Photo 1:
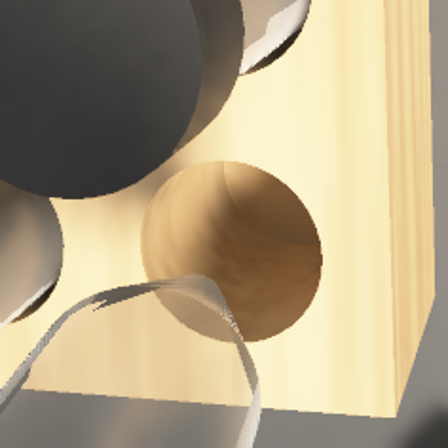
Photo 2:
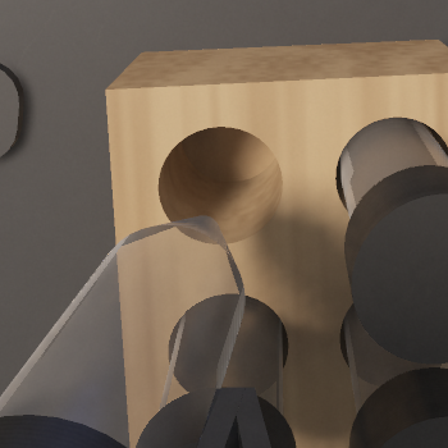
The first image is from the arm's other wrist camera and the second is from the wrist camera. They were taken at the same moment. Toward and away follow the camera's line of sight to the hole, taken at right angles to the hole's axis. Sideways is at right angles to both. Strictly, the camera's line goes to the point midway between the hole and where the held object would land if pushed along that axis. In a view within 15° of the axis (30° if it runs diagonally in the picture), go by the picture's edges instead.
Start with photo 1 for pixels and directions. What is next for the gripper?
Swing the held sample tube's back end 6.0° to the left and 4.9° further from the camera, pivoting on its tip. Move the held sample tube 2 mm further from the camera. Then push it straight in.
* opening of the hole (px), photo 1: (229, 252)
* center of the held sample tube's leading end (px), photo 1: (197, 297)
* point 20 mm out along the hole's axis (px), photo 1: (166, 329)
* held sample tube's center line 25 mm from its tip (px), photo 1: (128, 427)
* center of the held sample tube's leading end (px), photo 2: (204, 230)
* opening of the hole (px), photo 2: (221, 186)
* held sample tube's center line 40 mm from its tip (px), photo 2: (120, 394)
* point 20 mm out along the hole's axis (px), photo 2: (210, 234)
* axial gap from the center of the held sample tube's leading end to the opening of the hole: 15 mm
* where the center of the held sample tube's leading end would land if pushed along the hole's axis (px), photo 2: (212, 193)
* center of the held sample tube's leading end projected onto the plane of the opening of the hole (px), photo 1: (242, 242)
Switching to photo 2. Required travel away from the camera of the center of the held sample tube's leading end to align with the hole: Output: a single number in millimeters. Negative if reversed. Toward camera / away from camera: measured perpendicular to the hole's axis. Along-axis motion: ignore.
-2
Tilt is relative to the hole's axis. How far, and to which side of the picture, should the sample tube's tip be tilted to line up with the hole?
7.5° to the left
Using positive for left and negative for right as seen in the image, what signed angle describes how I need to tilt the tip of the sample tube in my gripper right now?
7.5°
